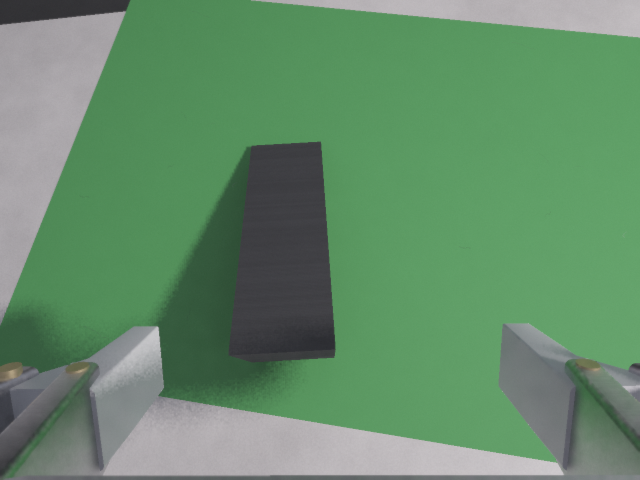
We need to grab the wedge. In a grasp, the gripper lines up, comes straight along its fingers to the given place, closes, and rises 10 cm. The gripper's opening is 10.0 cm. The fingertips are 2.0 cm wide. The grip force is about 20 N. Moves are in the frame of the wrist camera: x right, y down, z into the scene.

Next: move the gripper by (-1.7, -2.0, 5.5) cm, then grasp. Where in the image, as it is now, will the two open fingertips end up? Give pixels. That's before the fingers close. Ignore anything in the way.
(171, 276) and (404, 273)

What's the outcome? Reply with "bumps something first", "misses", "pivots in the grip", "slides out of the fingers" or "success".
success
